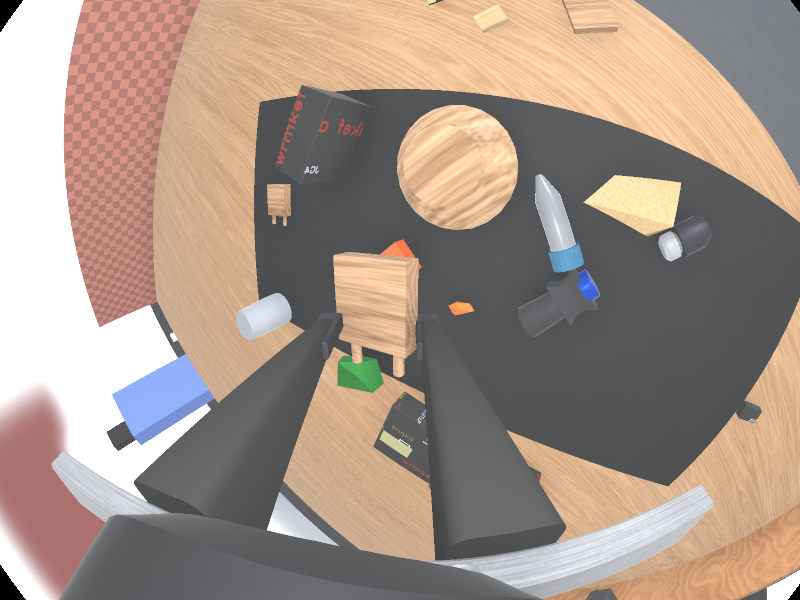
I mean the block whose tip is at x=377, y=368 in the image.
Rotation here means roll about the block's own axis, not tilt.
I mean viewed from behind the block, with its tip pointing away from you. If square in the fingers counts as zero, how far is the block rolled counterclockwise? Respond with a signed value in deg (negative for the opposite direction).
-29
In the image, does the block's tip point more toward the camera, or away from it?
Away
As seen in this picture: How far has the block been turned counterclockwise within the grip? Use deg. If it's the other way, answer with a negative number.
-29
